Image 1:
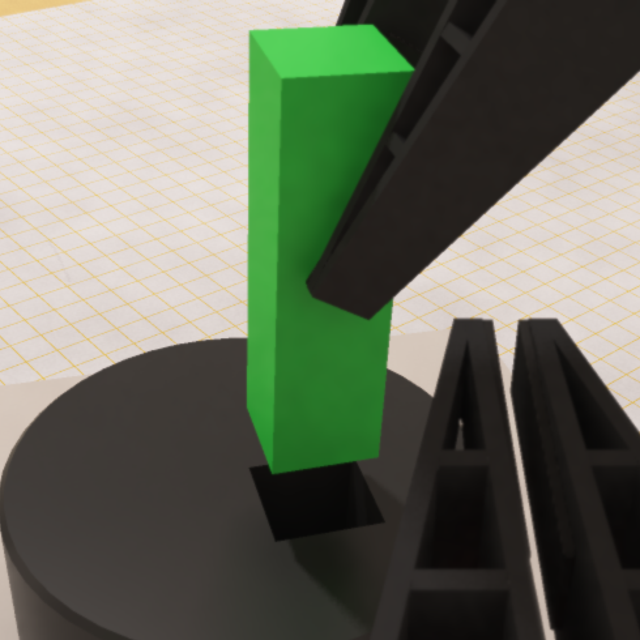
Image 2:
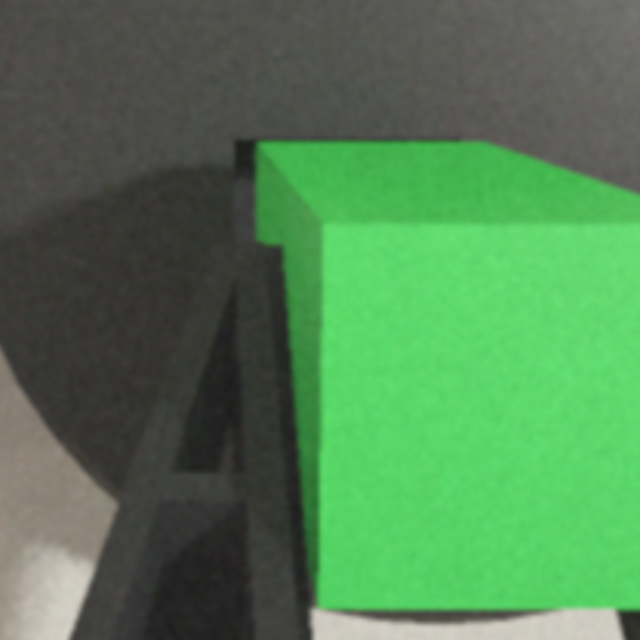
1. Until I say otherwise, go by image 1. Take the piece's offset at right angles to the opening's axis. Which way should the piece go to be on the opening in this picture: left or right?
right
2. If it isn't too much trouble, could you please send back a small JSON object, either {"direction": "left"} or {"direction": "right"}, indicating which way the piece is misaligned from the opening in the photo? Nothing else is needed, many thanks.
{"direction": "left"}
